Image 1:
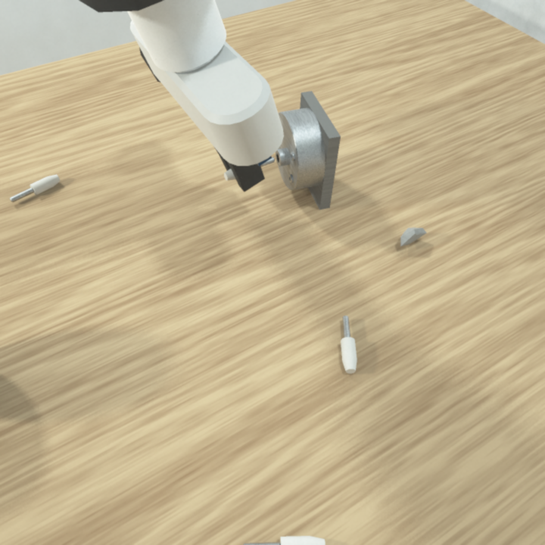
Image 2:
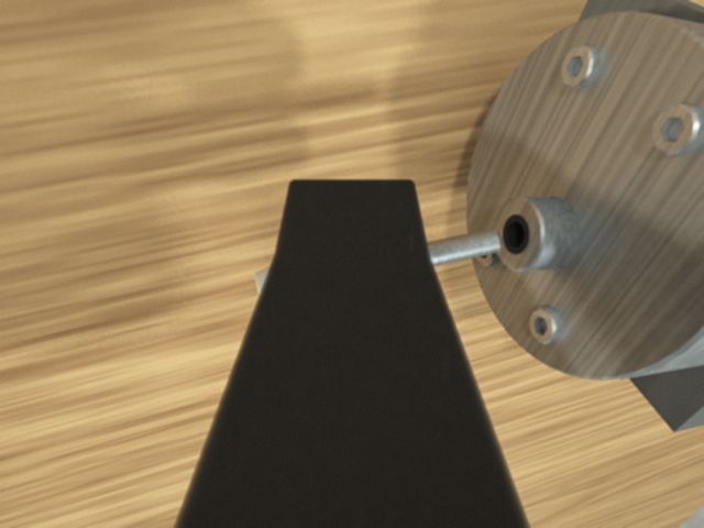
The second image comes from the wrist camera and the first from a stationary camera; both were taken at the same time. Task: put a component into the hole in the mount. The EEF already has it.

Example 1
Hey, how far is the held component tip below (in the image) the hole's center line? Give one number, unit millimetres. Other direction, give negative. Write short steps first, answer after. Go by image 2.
Tip at [496, 239], hole at [515, 234]
Gap along the axis ≈ 3.4 mm
Pushed straight in, it lands at [513, 239]
Its miss has a component of 4.8 px toward the bottom of the picture
Scale that way ≈ 6.08 px/mm
Offset = 4.8 / 6.08 = 0.8 mm
Answer: 0.8

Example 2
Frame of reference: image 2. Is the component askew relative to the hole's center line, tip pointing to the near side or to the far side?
Near side

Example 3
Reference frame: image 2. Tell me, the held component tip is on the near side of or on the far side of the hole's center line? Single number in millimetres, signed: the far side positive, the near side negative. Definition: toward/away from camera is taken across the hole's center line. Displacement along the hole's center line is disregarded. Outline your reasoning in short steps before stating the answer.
Image 2: tip at [496, 239], hole at [515, 234]
Image 1: tip at [273, 159], hole at [277, 158]
Let g be the gap along the axis, d the offset away from image 2's camera, and s the offset downward in image 2
s ≈ 0.8 mm
In image 2 it looks 2.9 mm out along the axis: 0.77 g + 0.64 d = 2.9
In image 1 it looks 0.5 mm across the axis (down is positive): 1.0 d + 0.01 s = 0.5
Solving: g = 3.4 mm, d = 0.5 mm
Answer: 0.5

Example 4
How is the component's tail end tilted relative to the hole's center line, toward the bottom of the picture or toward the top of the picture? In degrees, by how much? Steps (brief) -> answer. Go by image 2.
Tip at [496, 239]
30 mm back along its center line: [317, 278]
If it were straight, that would be at [321, 244]
The difference has a component of 35.1 px toward the bottom of the picture
At about 6.89 px/mm, that's 35.1 / 6.89 = 5.1 mm
Its tail end leans asin(5.1 / 30) = 10° that way, so its tip points toward the top of the picture
Answer: Down, 10°
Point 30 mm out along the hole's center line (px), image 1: [237, 165]
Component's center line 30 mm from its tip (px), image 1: [237, 172]
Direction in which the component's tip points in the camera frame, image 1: [0.86, -0.38, 0.33]
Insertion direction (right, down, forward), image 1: [0.95, -0.21, 0.21]
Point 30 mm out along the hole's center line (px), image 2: [345, 238]
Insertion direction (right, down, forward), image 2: [0.93, -0.04, 0.37]
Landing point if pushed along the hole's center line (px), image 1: [278, 158]
